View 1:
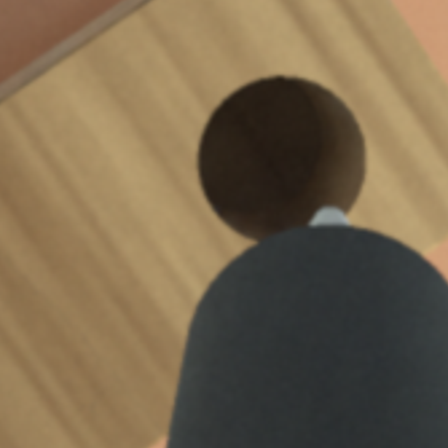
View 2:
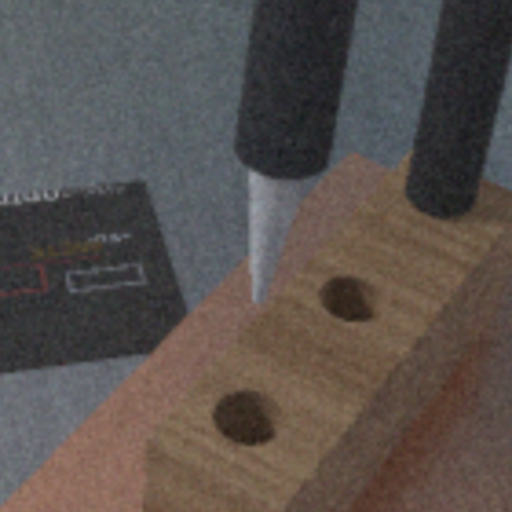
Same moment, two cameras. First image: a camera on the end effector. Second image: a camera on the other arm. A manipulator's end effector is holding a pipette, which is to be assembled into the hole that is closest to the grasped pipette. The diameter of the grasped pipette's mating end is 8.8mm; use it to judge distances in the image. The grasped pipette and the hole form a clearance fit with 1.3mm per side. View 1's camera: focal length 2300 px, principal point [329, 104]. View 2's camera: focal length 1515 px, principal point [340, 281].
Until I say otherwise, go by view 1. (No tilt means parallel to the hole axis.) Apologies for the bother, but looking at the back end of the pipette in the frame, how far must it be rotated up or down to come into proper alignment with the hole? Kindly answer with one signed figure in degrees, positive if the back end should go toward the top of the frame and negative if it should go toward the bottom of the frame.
+10°

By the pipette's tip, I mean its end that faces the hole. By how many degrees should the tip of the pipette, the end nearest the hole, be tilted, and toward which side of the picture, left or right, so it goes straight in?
7° to the left

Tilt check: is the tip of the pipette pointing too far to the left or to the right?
right

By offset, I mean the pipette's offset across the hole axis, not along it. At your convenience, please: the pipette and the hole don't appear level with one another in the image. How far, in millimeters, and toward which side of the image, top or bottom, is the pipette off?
Toward the bottom, 2 mm

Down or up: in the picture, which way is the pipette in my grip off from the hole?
down
